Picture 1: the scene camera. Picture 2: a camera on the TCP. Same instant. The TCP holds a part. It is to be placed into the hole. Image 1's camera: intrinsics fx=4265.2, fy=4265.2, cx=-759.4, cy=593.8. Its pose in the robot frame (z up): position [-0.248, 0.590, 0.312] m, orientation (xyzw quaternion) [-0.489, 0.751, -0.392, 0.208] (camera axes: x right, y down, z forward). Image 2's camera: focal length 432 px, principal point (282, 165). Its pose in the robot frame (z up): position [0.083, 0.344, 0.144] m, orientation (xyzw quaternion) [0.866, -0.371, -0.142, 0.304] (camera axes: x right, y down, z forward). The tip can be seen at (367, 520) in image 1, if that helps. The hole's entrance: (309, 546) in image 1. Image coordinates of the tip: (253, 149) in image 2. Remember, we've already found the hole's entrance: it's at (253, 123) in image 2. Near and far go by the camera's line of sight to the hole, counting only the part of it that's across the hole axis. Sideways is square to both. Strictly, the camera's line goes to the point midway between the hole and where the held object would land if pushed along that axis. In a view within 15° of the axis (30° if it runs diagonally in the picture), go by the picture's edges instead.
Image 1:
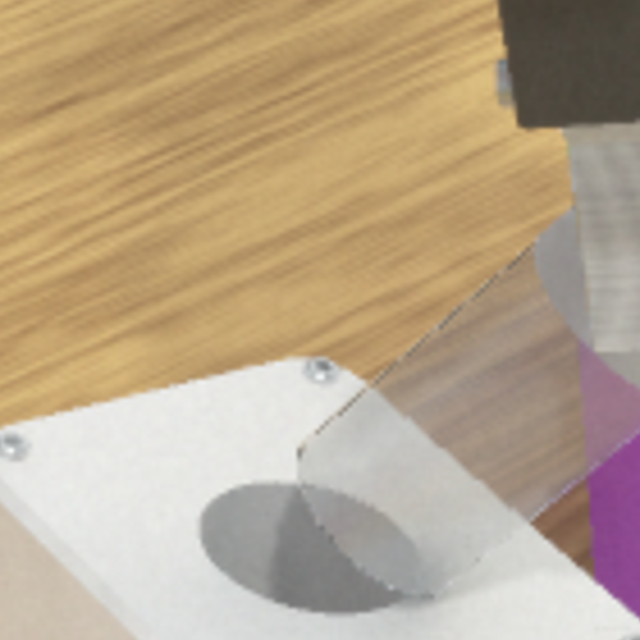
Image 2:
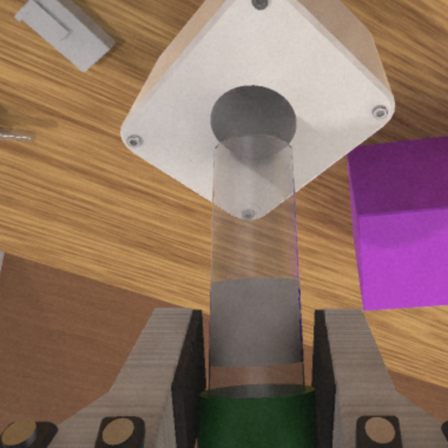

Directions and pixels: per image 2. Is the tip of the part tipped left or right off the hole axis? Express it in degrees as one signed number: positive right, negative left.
-7
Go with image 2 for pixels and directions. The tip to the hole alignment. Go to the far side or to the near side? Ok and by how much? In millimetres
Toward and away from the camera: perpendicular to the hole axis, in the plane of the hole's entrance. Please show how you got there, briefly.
Image 2: tip at (253, 149), hole at (253, 123)
Image 1: tip at (367, 520), hole at (309, 546)
Let g be the gap along the axis, d the offset away from image 2's camera, and s the offset to the right in image 2
s ≈ 0.8 mm
In image 2 it looks 7.0 mm out along the axis: 0.56 g + 0.83 d - 0.01 s = 7.0
In image 1 it looks 4.2 mm out along the axis: 0.83 g - 0.09 d + 0.55 s = 4.2
Solving: g = 5.1 mm, d = 5.0 mm
Answer: Near side, 5.0 mm
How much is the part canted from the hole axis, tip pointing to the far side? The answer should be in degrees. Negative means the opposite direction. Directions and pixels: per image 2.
-29
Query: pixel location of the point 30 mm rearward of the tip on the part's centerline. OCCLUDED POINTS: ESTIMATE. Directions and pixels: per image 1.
(571, 349)
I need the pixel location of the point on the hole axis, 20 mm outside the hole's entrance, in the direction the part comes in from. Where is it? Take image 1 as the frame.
(351, 395)
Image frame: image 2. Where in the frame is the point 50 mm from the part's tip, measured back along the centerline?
(256, 344)
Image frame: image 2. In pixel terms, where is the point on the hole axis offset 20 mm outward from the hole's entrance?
(247, 169)
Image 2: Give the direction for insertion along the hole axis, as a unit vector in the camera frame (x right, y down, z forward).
[0.02, -0.63, 0.77]
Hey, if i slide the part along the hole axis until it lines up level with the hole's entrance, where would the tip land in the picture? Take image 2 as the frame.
(254, 138)
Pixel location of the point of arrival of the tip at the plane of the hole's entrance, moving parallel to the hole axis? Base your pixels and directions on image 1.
(356, 558)
